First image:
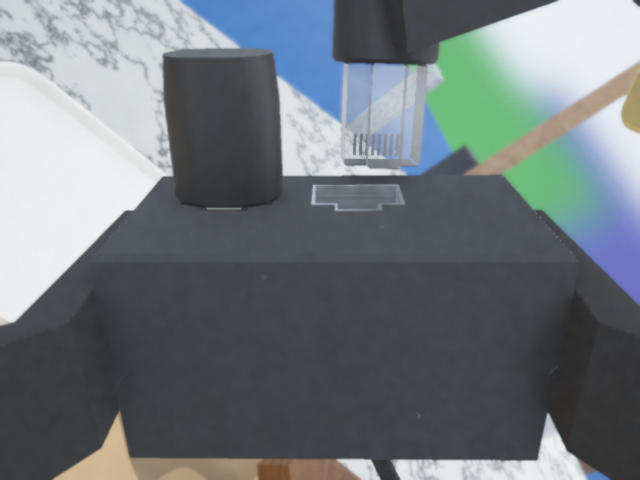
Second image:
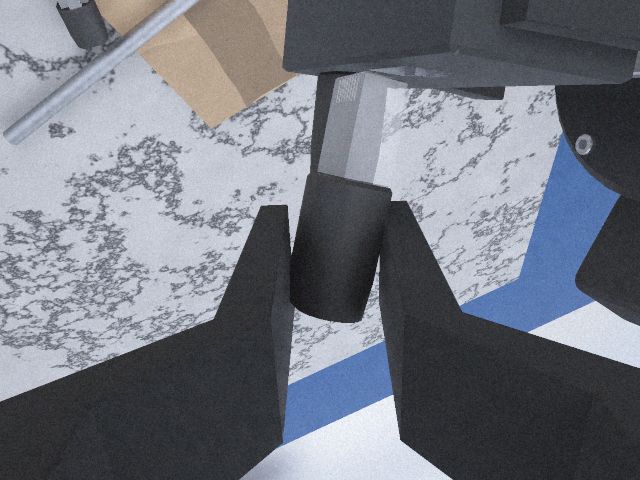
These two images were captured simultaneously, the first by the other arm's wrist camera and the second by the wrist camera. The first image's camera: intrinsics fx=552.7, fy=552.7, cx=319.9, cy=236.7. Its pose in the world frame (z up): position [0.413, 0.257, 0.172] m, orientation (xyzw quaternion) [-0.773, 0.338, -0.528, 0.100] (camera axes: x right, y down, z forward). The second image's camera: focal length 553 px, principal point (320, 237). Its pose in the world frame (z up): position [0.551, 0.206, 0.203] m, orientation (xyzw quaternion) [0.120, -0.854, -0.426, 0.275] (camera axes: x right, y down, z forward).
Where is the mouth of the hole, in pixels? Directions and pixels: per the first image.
(356, 194)
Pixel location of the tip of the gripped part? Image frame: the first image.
(378, 162)
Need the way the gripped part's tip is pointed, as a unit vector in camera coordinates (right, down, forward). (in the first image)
[-0.03, 0.95, 0.32]
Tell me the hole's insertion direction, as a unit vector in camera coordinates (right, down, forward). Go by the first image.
[0.01, 0.91, 0.42]
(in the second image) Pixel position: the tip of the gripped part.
(370, 79)
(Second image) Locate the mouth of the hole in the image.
(405, 71)
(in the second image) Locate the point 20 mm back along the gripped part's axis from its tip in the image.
(343, 212)
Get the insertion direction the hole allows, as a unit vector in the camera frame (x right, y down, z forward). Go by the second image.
[0.11, -0.97, -0.20]
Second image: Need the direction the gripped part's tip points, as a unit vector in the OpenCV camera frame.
[0.19, -0.97, -0.12]
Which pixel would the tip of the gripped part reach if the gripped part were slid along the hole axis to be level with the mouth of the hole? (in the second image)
(372, 62)
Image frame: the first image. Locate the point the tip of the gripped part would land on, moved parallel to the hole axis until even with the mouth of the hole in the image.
(377, 176)
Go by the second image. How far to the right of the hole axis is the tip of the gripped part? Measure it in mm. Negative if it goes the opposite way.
-5.1
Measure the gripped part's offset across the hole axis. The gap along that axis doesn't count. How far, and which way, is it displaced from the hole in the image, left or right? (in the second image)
5.1 mm left
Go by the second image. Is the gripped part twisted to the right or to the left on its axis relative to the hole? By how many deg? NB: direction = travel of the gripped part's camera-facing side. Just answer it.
4° left
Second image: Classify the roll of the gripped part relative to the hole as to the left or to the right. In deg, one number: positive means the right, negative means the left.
-4
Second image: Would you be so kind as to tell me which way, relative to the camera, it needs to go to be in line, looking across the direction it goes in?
Away from the camera
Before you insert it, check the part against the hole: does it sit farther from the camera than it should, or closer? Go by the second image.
Closer
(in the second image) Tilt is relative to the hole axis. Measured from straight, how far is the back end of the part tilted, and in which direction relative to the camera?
5°, toward the camera
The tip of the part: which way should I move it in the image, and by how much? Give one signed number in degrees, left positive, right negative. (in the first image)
-2°
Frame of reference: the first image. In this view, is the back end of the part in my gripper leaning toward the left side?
No
